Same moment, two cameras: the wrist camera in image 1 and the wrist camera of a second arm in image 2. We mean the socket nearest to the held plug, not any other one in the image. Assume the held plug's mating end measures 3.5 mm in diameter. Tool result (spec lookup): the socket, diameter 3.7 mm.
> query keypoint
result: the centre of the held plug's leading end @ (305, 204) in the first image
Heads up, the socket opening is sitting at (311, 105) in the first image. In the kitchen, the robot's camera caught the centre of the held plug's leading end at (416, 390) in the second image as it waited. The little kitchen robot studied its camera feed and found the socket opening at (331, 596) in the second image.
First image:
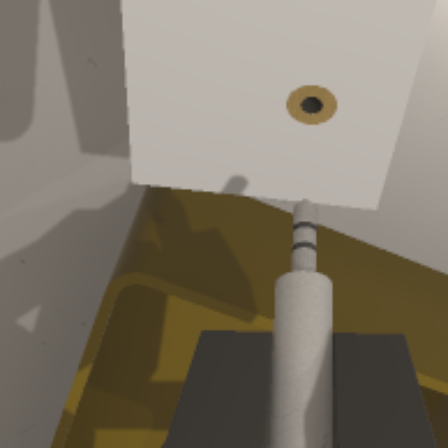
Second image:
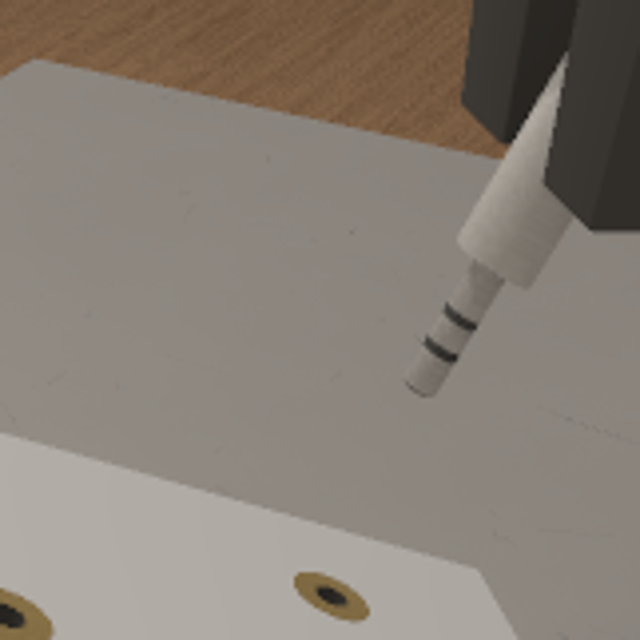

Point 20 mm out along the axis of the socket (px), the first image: (307, 194)
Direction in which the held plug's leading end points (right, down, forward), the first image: [0.02, -0.89, 0.45]
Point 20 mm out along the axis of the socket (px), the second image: (415, 429)
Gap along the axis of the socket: 24 mm
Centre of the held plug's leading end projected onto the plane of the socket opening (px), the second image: (315, 594)
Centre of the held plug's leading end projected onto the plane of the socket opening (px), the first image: (310, 95)
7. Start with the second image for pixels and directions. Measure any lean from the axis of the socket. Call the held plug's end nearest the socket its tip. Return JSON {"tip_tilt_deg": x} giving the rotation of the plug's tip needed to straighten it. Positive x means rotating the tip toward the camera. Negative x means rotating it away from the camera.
{"tip_tilt_deg": -5}
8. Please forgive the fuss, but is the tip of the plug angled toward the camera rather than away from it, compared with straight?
Yes
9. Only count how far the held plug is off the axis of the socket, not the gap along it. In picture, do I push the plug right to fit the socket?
Yes
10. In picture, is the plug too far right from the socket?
No
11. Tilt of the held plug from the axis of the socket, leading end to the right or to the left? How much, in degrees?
Left, 5 deg
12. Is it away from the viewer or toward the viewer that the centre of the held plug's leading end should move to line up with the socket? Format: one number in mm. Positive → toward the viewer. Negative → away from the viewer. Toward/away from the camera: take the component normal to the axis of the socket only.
-1
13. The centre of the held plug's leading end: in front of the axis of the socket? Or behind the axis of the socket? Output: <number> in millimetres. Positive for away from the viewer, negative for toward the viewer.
-1
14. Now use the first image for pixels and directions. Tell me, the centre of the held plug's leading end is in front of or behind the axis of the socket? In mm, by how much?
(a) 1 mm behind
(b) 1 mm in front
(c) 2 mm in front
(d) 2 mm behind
c
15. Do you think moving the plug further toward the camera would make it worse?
Yes
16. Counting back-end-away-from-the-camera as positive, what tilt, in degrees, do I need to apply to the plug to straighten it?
-6 degrees
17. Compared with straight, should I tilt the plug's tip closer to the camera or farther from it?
Farther from the camera.
